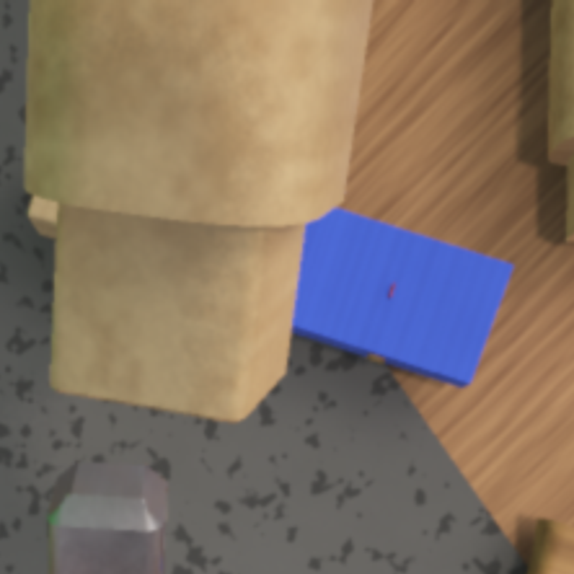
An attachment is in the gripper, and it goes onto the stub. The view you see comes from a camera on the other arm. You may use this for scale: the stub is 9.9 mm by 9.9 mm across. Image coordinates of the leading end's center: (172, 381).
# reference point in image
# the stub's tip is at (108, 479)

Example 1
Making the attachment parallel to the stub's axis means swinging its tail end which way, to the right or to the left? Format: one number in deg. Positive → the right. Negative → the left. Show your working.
Leading end at (172, 381)
20 mm back along its center line: (197, 105)
If it were straight, that would be at (184, 110)
The difference has a component of 13.5 px to the right
At about 14.25 px/mm, that's 13.5 / 14.25 = 0.9 mm
Its tail end leans asin(0.9 / 20) = 3° that way, so its leading end points to the left
Answer: -3

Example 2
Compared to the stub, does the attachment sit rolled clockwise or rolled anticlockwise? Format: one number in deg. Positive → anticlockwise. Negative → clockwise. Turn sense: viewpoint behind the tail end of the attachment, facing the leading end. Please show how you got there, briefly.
Across its leading end, its midline runs from (81, 366) to (266, 397)
Matched to the stub, that would run from (75, 373) to (268, 390)
So it's rolled about 15° clockwise
Answer: -15

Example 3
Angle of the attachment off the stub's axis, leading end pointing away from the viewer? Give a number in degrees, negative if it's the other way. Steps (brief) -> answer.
If it were straight, the attachment would be seen about 67° from end-on
It's seen about 74° from end-on
Its tail end leans 74 - 67 = 7° away from the viewer, so its leading end points toward the viewer
Answer: -7

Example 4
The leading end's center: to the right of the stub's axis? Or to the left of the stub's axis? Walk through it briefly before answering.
Leading end at (172, 381), stub at (108, 479)
Gap along the axis ≈ 10.4 mm
Pushed straight on, it lands at (166, 498)
Its miss has a component of 58.3 px to the right
Scale that way ≈ 11.79 px/mm
Offset = 58.3 / 11.79 = 4.9 mm
Answer: Right

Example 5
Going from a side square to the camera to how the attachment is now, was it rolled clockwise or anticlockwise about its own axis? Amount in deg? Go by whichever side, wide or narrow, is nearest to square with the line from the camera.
16° clockwise

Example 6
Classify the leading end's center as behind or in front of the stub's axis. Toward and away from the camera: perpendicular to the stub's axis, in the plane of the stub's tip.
In front

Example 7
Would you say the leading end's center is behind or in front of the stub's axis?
In front
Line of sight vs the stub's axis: 62°
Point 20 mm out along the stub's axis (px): (112, 245)
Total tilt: 7°
